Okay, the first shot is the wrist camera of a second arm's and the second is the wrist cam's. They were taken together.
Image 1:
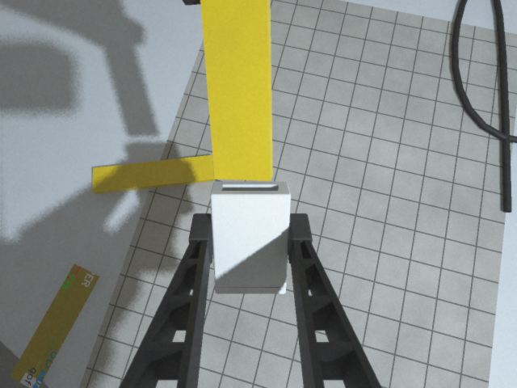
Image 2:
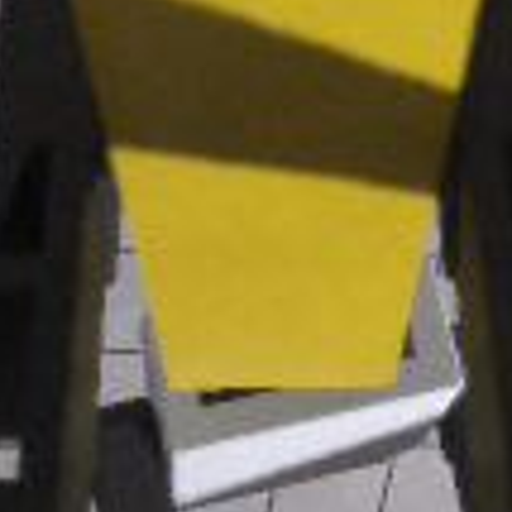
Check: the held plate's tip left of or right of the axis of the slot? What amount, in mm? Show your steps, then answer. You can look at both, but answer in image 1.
Tip at (243, 178), slot at (250, 187)
Gap along the axis ≈ 4.3 mm
Pushed straight in, it lands at (243, 188)
Its miss has a component of 6.6 px left
Scale that way ≈ 2.64 px/mm
Offset = 6.6 / 2.64 = 2.5 mm
Final answer: left, 2.5 mm
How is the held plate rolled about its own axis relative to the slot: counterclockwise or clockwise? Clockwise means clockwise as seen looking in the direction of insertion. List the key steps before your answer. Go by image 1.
Across its tip, its midline runs from (216, 177) to (271, 178)
Matched to the slot, that would run from (215, 179) to (272, 177)
So it's rolled about 13° clockwise
Final answer: clockwise
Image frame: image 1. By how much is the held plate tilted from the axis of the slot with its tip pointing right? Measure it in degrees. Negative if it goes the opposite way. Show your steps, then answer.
Tip at (243, 178)
50 mm back along its center line: (236, 29)
If it were straight, that would be at (242, 28)
The difference has a component of 5.9 px left
At about 3.15 px/mm, that's 5.9 / 3.15 = 1.9 mm
Its rear end leans asin(1.9 / 50) = 2° that way, so its tip points right
Final answer: +2
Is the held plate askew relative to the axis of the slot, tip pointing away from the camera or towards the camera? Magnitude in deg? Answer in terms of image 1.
towards, 3°
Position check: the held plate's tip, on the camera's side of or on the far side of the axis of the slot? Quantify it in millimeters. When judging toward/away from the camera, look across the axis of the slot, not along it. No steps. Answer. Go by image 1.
camera's side, 0.9 mm
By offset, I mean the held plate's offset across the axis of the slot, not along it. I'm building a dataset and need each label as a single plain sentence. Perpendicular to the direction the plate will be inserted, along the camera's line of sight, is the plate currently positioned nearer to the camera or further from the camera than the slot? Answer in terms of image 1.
It is positioned nearer to the camera.
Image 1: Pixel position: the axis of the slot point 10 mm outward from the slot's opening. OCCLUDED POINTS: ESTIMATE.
(250, 162)
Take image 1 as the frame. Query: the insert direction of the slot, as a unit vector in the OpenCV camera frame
[0.00, 0.92, 0.40]
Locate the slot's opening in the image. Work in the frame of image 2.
(302, 350)
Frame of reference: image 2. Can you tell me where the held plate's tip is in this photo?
(281, 358)
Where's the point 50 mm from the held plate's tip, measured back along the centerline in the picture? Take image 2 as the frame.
(279, 207)
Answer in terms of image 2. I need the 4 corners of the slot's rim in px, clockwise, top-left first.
(186, 344), (401, 294), (417, 356), (200, 408)
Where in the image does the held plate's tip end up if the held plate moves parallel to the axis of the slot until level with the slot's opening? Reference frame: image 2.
(279, 366)
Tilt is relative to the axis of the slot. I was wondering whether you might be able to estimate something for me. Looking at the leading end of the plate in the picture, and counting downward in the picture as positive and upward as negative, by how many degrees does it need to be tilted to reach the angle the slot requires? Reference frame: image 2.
-2°
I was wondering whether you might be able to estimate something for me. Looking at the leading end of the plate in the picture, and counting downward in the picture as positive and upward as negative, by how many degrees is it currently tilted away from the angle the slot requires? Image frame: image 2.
+2°
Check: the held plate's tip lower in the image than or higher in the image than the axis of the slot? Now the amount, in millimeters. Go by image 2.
lower, 1.5 mm
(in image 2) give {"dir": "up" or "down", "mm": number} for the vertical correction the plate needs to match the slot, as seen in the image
{"dir": "up", "mm": 1.5}
